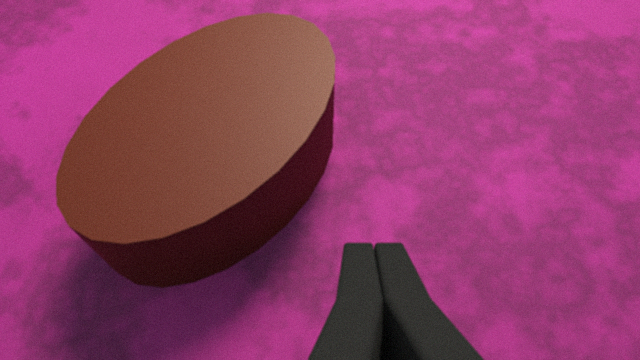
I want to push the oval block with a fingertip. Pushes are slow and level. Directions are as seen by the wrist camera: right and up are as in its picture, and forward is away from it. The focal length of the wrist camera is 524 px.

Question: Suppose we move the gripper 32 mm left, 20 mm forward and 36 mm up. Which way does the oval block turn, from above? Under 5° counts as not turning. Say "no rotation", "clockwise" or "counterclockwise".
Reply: counterclockwise

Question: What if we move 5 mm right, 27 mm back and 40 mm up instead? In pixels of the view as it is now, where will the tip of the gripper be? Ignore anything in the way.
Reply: (421, 80)

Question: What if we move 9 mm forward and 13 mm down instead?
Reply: (368, 340)

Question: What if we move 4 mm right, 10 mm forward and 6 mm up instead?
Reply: (384, 258)
